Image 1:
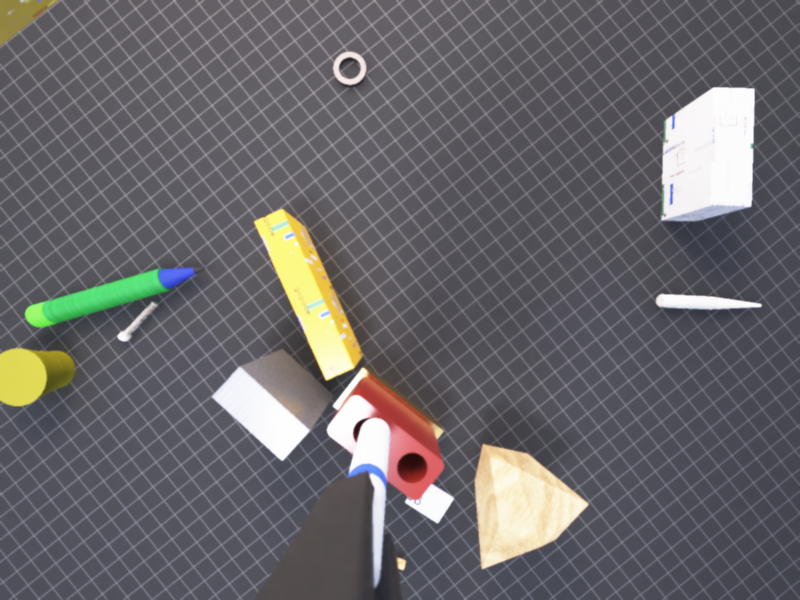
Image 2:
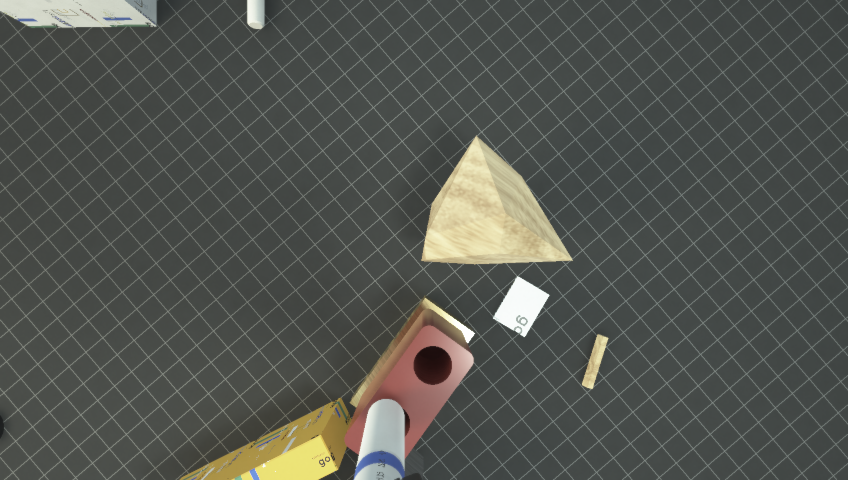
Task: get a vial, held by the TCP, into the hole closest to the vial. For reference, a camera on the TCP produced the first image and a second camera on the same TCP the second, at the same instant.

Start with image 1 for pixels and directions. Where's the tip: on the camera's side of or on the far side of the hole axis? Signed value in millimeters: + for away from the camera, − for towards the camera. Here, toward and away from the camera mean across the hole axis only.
-2.9

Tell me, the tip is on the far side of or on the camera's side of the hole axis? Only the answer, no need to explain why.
camera's side

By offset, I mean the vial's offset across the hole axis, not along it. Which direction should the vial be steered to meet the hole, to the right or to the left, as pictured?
It should be steered to the left.

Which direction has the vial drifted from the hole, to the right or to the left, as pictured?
It has drifted to the right.

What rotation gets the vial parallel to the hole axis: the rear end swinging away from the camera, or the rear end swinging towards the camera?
towards
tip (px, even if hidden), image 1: (375, 432)
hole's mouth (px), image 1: (367, 432)
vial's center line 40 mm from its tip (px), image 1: (369, 468)
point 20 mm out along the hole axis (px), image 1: (364, 447)
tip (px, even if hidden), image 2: (386, 416)
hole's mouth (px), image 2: (390, 423)
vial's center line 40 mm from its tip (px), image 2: (381, 459)
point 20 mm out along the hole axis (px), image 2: (387, 443)
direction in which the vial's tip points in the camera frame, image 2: [-0.05, 0.00, 1.00]
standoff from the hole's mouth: 3.6 mm
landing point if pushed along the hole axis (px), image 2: (386, 413)
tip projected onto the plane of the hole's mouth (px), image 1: (375, 430)

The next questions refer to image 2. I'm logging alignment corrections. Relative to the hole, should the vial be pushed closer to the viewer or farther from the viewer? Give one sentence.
It should be pushed farther from the viewer.

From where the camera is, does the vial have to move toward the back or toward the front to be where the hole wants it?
back
